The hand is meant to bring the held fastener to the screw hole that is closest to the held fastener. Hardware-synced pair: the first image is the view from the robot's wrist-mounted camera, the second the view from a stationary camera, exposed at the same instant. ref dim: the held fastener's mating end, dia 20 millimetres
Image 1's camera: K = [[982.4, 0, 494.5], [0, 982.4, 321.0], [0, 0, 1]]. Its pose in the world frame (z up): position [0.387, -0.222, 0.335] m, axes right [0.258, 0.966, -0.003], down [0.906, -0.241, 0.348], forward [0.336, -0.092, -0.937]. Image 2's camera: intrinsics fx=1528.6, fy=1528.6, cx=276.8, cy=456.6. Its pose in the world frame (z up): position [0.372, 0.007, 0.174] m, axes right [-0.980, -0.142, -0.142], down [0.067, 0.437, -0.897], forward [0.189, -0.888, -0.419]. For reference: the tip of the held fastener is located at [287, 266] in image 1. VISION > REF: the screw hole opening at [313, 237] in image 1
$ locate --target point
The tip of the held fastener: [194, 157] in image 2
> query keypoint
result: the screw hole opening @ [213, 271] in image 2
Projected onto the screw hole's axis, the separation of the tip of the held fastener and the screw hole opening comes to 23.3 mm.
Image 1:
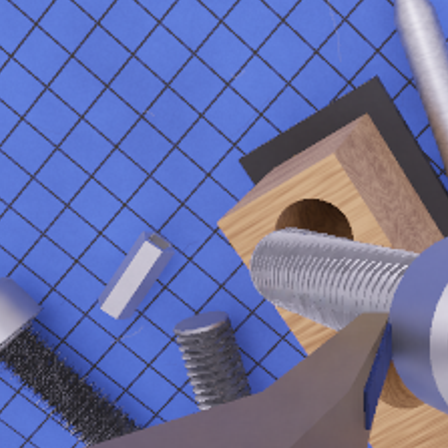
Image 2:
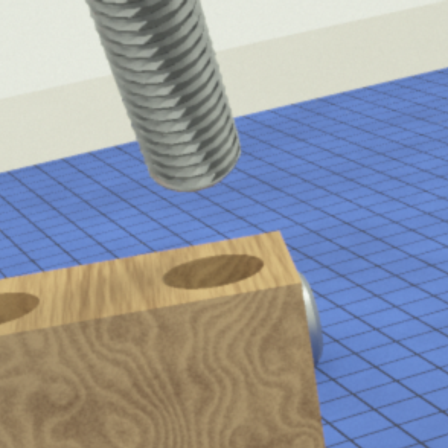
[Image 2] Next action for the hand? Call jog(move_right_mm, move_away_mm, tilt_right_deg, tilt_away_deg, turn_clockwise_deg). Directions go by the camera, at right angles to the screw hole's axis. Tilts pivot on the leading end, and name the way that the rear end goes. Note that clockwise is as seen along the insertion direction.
jog(-0.2, -2.9, 6, 32, 0)
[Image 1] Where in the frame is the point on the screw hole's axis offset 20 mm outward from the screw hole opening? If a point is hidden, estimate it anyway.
[299, 258]
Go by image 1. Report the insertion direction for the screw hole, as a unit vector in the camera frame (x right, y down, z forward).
[0.00, -0.35, 0.94]
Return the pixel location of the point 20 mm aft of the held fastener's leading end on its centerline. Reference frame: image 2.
[171, 86]
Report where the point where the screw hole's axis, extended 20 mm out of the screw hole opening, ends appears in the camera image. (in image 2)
[197, 177]
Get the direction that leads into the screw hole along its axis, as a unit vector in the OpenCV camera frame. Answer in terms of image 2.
[0.14, 0.90, 0.42]
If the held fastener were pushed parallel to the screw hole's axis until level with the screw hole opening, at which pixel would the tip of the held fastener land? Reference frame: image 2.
[213, 266]
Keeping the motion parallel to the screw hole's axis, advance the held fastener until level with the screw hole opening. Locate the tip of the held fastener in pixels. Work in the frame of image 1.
[304, 241]
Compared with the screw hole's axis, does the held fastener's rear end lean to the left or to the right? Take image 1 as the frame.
right
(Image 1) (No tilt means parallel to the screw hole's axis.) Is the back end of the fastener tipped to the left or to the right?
right
